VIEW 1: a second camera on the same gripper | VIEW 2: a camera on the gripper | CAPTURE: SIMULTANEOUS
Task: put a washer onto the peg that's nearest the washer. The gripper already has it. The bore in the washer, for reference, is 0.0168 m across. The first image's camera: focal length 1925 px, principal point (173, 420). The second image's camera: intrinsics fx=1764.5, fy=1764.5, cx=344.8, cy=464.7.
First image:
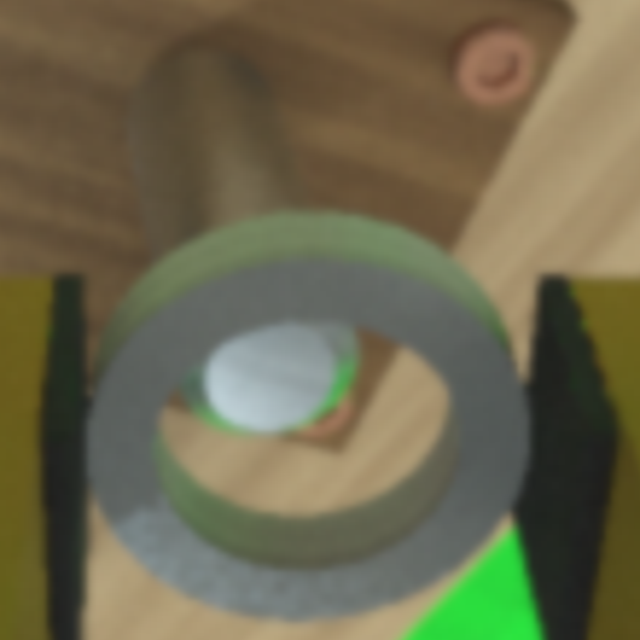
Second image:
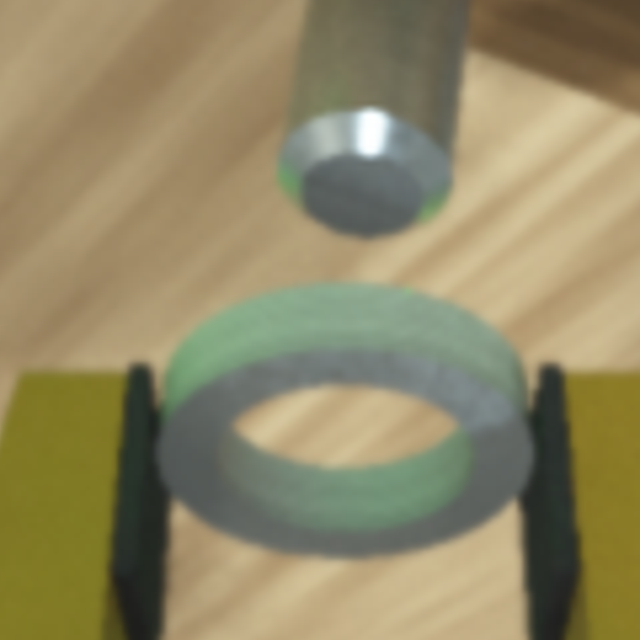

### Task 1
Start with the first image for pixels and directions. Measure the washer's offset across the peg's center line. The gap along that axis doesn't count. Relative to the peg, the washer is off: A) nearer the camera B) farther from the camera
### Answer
A
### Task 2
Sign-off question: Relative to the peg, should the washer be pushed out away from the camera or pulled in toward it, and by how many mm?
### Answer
Out away from the camera, 6.5 mm
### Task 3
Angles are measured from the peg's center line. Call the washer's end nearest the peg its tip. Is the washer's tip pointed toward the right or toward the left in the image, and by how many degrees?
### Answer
Toward the right, 6°
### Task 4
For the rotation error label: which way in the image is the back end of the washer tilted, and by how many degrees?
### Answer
Left, 6°
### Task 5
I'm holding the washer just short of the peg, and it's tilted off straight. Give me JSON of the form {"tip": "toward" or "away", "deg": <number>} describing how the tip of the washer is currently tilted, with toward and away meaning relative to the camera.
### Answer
{"tip": "away", "deg": 3}
